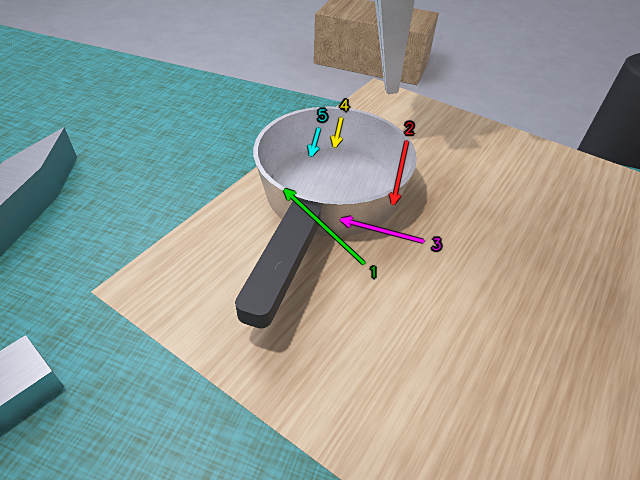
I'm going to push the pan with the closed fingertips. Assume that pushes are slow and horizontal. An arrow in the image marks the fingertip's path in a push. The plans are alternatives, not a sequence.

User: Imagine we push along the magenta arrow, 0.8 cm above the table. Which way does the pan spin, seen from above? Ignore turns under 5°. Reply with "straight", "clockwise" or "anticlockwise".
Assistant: clockwise

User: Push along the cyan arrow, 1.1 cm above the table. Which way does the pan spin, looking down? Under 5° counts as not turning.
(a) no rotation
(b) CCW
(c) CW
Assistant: b
